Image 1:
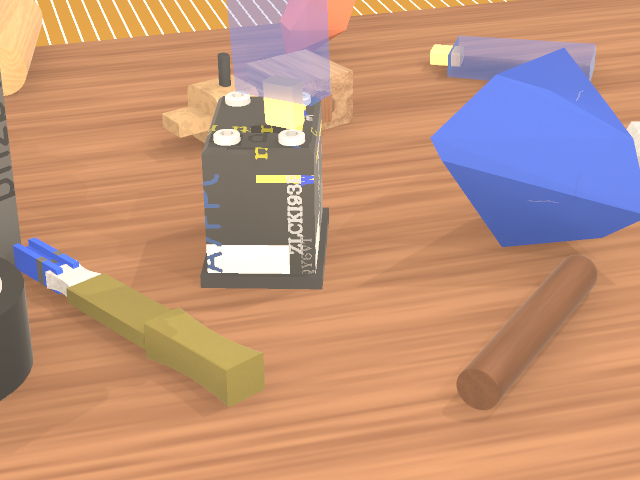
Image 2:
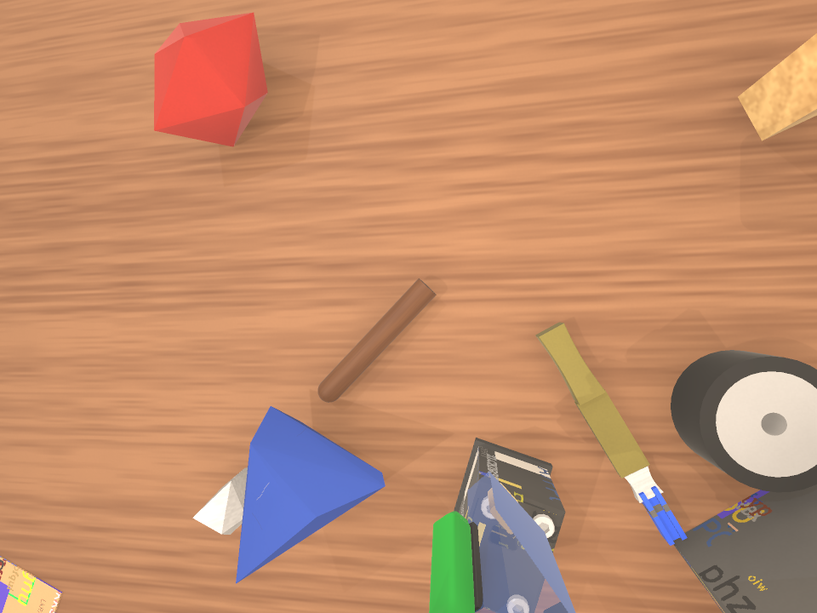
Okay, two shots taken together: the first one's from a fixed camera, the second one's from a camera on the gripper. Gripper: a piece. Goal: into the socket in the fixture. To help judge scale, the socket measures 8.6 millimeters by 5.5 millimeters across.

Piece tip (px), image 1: (284, 123)
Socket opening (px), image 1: (267, 128)
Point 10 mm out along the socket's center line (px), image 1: (266, 89)
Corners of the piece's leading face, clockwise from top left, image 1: (264, 124), (276, 117), (305, 122), (293, 129)
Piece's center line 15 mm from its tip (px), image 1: (280, 61)
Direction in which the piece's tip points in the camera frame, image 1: [0.05, 0.90, 0.44]
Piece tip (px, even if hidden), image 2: (502, 497)
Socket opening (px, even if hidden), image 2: (504, 538)
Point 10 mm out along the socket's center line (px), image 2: (507, 559)
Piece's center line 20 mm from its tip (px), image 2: (511, 539)
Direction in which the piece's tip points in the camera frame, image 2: [0.12, 0.00, 0.99]
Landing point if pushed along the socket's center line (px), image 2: (501, 486)
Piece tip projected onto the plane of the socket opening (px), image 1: (285, 151)
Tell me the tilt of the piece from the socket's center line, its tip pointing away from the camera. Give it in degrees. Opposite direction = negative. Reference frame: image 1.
0
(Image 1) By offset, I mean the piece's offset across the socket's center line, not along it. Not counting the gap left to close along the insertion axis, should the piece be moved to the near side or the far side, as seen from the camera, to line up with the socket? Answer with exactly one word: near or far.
far
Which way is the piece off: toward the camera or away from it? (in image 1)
Toward the camera, 15.0 mm.
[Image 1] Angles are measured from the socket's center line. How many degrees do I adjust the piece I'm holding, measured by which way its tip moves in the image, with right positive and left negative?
-2°
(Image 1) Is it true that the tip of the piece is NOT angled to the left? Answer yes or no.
yes
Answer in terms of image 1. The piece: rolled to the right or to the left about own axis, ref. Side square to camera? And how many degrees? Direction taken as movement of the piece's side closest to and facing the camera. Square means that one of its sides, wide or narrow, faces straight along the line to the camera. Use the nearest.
36° left
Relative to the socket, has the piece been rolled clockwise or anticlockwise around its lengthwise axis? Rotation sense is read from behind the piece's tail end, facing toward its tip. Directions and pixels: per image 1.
Clockwise
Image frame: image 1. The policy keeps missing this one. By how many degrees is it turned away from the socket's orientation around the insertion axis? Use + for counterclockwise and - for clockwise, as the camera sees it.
-30°
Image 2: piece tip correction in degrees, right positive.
2
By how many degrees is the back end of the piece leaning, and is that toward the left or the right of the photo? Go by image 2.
2°, toward the right.
